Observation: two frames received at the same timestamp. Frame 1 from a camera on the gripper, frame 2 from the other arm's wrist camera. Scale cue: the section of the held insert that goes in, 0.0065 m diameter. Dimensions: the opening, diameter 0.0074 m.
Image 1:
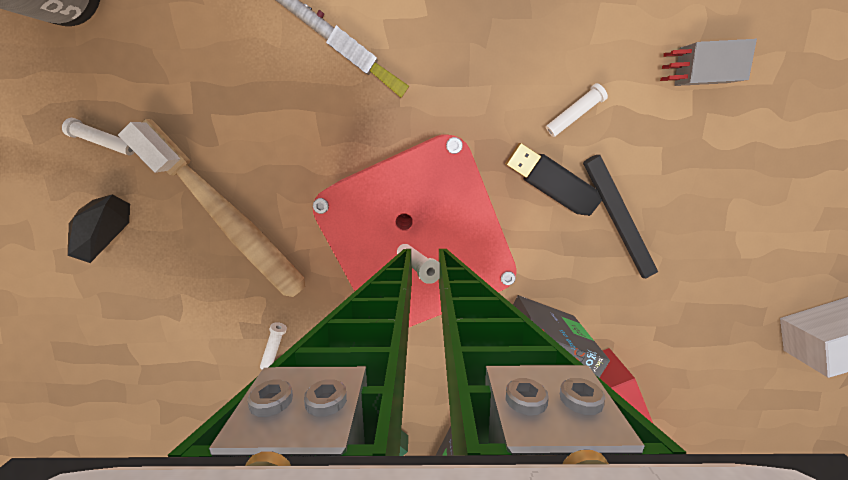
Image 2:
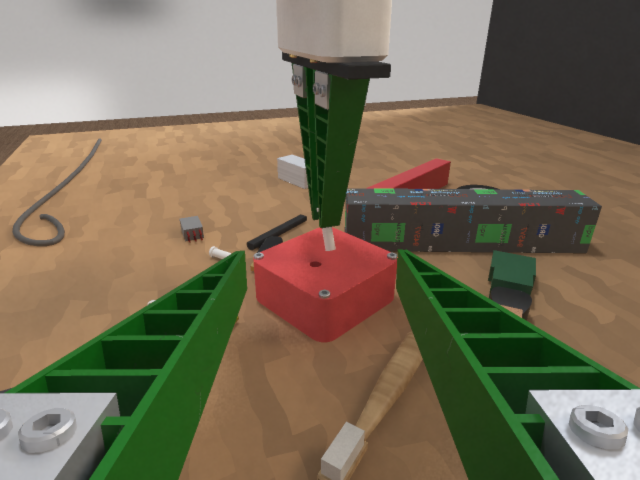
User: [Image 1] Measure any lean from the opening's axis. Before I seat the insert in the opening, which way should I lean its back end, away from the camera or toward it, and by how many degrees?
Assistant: Away from the camera, by 7 degrees.

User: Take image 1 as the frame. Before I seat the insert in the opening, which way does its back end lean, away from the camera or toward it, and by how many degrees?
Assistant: Toward the camera, by 7 degrees.

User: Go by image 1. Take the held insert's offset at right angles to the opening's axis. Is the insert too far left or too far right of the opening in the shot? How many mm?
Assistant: Right, 2.4 mm

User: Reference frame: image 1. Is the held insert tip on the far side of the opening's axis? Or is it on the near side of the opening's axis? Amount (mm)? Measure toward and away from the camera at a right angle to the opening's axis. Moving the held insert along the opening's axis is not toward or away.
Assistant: far side, 10.4 mm

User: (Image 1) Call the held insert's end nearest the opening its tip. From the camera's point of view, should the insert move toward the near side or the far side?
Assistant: Toward the near side.
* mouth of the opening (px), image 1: (404, 222)
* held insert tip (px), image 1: (404, 251)
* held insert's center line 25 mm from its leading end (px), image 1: (427, 269)
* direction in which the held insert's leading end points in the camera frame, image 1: [-0.38, -0.23, 0.90]
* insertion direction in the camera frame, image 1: [0.00, -0.29, 0.96]
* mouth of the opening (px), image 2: (315, 263)
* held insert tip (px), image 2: (330, 249)
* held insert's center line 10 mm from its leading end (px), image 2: (328, 234)
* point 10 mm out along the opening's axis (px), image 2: (315, 250)
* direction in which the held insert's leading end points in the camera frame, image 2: [0.17, 0.98, 0.12]
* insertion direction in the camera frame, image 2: [0.00, 0.89, 0.46]
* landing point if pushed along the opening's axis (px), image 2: (330, 260)
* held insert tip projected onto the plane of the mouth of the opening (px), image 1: (405, 245)
